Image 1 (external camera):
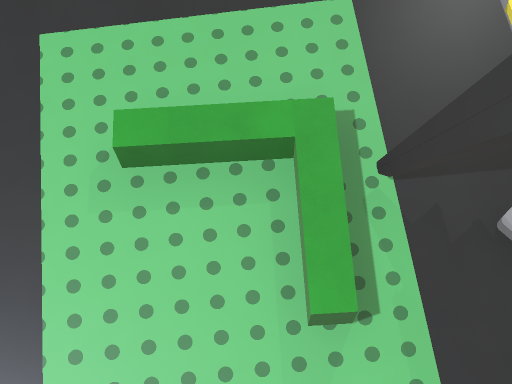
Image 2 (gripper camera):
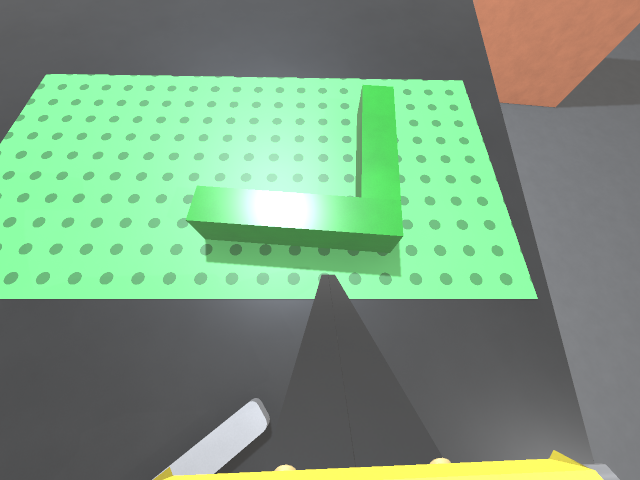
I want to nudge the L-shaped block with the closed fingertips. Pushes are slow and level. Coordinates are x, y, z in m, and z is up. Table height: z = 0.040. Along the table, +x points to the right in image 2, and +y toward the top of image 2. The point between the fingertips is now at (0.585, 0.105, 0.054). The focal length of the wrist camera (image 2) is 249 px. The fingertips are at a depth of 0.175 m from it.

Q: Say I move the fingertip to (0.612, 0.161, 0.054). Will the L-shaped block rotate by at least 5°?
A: Yes.
